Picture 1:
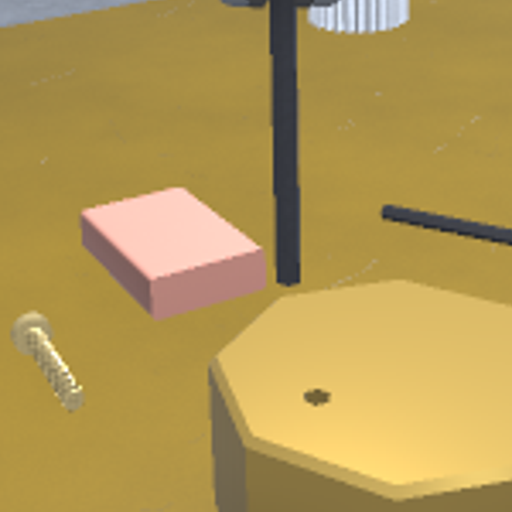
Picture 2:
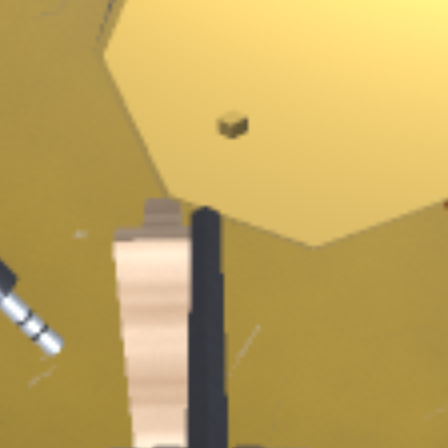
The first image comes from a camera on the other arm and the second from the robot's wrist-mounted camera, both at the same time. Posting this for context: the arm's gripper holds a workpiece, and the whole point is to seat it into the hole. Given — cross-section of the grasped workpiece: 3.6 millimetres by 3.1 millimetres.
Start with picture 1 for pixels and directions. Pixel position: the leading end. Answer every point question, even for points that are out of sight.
[288, 280]

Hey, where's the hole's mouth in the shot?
[317, 397]

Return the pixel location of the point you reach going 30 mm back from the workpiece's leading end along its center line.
[284, 65]

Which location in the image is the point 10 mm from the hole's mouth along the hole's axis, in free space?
[315, 332]

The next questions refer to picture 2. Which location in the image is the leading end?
[205, 219]

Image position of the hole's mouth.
[232, 124]

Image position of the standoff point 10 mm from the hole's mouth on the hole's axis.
[234, 160]

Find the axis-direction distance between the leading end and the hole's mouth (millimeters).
19.0 mm

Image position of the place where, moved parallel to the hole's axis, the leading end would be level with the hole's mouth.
[206, 144]

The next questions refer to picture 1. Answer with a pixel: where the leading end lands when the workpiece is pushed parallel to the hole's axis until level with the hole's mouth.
[291, 406]

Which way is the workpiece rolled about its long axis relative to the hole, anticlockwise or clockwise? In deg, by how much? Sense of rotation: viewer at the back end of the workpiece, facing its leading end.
Can't tell exactly from this view: probably between 24 deg clockwise and 11 deg anticlockwise. I'd look again from closer, or from another side.

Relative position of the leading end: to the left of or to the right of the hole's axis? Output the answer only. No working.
left

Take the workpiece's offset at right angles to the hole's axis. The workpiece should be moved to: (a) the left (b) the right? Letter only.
b

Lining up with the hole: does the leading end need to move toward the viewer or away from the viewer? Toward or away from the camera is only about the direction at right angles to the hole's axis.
away

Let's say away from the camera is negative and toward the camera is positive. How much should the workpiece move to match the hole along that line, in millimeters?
-2.3 mm
